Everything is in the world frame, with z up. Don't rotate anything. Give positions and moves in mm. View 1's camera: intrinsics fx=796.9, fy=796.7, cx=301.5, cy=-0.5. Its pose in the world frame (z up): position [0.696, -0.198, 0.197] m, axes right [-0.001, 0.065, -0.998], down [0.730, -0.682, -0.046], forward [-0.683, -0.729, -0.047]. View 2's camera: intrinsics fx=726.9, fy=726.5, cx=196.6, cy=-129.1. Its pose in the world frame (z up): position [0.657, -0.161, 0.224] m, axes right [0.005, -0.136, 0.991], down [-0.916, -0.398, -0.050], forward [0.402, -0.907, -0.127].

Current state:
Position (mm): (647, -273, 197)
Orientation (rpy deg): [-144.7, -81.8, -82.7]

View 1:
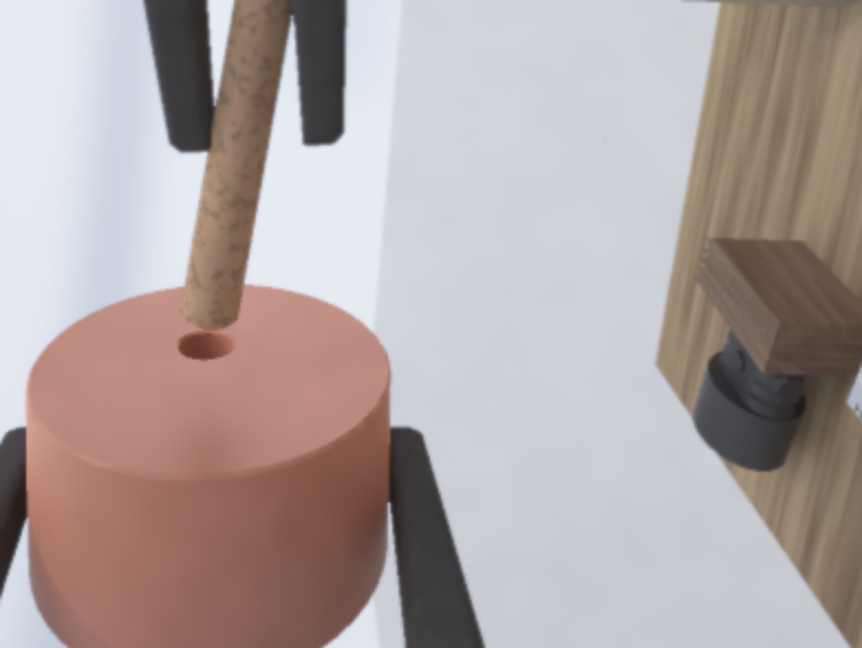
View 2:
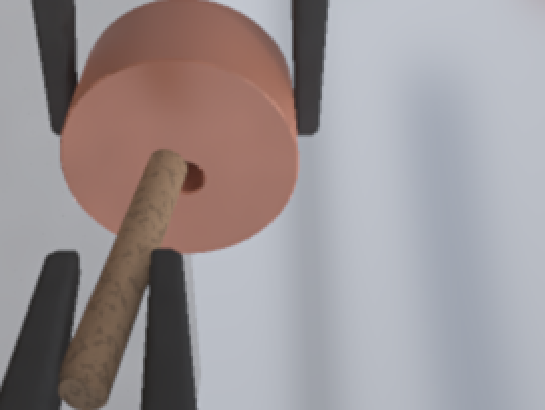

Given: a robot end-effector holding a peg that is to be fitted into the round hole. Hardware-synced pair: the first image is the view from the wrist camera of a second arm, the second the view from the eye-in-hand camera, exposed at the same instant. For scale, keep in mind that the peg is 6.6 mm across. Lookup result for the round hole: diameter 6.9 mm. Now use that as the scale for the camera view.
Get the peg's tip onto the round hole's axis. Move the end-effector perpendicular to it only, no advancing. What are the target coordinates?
(639, -281, 198)
